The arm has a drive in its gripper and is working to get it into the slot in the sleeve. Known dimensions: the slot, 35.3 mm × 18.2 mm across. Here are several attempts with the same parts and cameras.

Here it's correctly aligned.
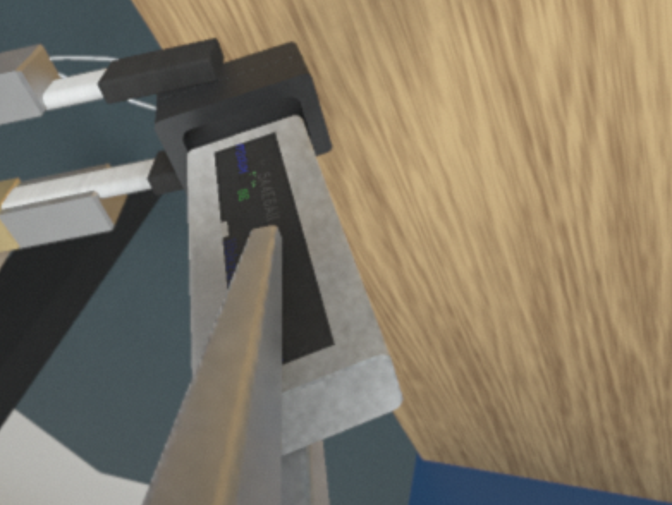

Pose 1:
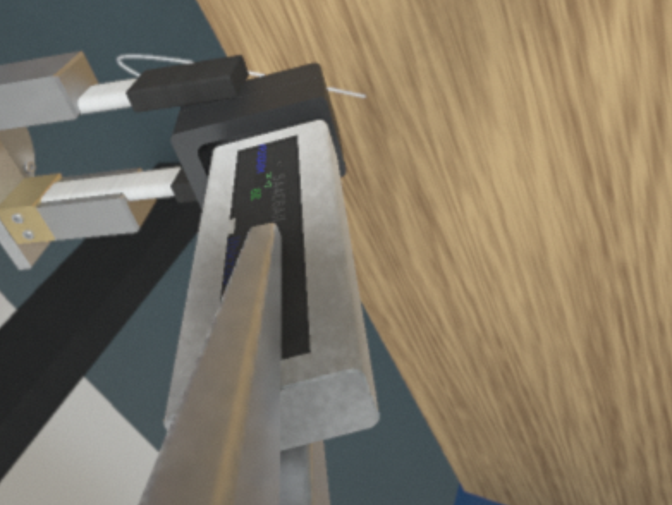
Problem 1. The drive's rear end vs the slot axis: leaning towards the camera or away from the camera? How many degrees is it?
0.0 deg
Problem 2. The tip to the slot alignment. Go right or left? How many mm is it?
Left, 4 mm
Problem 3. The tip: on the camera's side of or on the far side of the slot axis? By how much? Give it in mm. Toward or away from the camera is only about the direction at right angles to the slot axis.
Camera's side, 5 mm
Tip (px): (276, 155)
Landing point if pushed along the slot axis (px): (276, 143)

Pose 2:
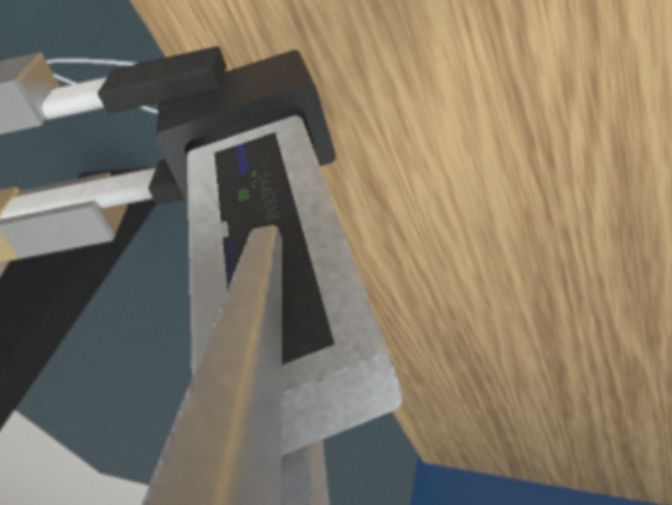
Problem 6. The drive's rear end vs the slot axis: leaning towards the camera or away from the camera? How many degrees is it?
Towards, 0.1 deg
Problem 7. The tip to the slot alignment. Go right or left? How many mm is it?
0 mm
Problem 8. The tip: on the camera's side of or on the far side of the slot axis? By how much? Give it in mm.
Camera's side, 1 mm
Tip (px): (251, 154)
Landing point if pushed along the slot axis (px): (250, 145)
